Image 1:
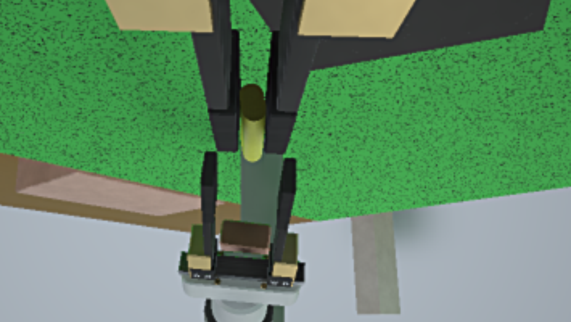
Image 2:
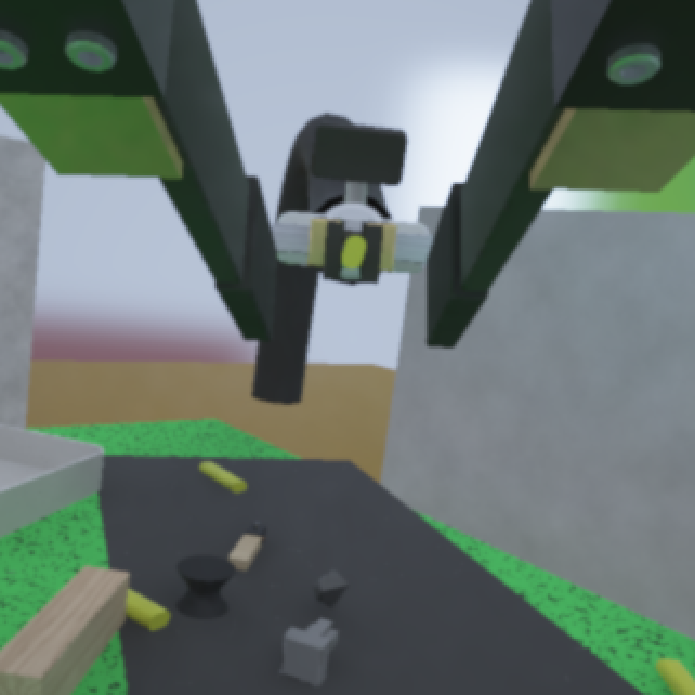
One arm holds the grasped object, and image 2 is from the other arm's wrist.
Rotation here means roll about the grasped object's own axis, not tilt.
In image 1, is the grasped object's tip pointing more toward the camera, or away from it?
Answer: Away
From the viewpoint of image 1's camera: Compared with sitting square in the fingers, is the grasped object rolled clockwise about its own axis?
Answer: No
